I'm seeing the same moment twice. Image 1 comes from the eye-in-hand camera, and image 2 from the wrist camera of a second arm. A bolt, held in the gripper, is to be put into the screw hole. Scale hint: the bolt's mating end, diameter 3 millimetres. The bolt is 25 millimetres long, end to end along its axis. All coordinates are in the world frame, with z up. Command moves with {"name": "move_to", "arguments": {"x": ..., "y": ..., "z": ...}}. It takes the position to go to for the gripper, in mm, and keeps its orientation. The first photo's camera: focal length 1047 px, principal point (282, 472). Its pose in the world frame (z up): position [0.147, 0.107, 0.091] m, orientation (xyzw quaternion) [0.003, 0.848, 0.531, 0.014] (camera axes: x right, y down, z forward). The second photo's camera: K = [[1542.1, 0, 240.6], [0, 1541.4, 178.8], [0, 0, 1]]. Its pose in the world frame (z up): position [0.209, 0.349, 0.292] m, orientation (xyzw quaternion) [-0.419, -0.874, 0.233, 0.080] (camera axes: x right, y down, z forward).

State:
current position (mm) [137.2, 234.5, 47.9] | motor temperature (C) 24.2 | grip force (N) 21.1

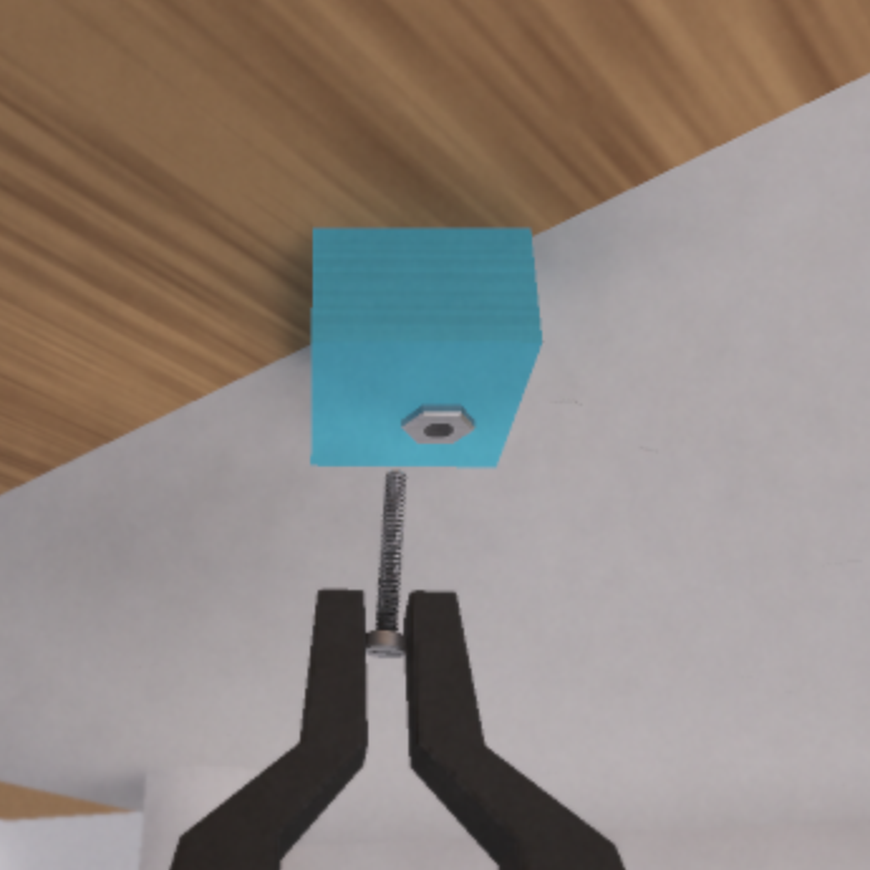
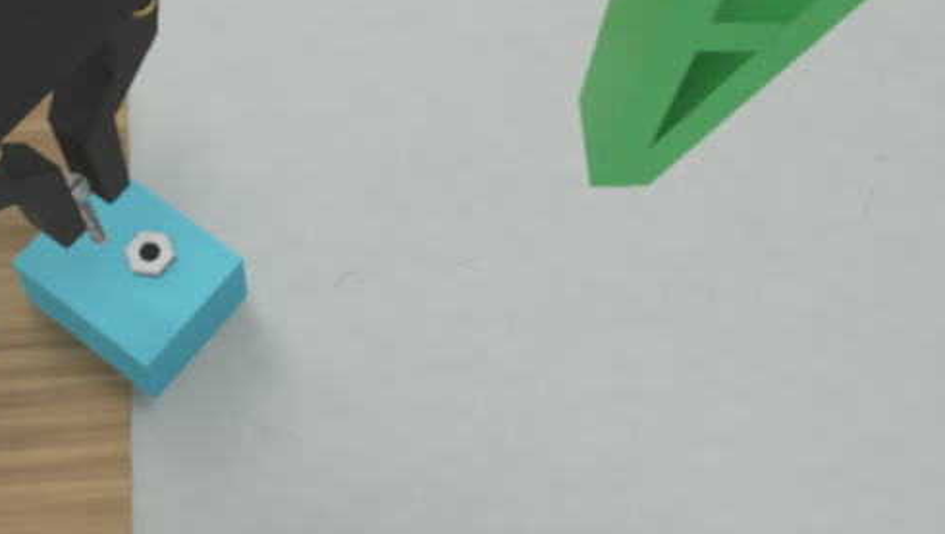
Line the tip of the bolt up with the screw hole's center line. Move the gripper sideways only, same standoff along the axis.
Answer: {"name": "move_to", "arguments": {"x": 130.5, "y": 239.9, "z": 47.9}}
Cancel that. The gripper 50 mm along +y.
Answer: {"name": "move_to", "arguments": {"x": 137.2, "y": 284.5, "z": 47.9}}
